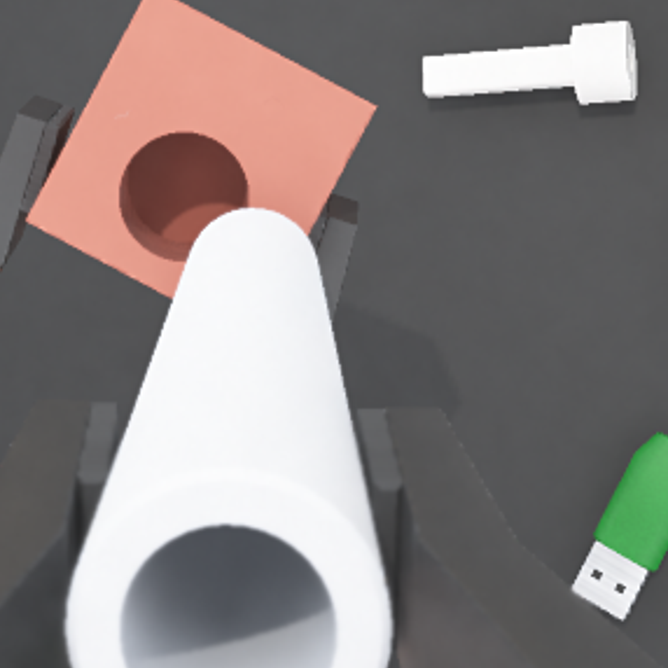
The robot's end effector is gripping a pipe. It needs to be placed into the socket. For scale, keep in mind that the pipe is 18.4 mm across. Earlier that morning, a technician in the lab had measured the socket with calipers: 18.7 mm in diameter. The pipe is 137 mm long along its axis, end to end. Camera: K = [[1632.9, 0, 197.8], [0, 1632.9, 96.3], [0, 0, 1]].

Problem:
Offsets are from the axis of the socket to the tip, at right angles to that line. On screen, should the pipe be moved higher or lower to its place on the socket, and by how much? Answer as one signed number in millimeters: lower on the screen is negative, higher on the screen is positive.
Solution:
+10.2 mm
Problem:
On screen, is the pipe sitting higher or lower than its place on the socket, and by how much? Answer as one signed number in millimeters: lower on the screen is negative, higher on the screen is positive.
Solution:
-10.2 mm
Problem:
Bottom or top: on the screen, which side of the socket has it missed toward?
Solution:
bottom
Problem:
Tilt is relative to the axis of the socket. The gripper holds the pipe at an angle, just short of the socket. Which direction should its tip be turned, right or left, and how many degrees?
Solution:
Left, 2 degrees
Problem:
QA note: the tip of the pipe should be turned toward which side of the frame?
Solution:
Left
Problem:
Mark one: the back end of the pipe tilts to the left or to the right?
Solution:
left
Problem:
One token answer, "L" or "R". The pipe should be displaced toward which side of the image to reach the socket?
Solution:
L
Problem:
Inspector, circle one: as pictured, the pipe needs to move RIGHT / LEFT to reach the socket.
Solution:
Left
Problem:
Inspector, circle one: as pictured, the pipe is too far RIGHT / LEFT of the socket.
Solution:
Right
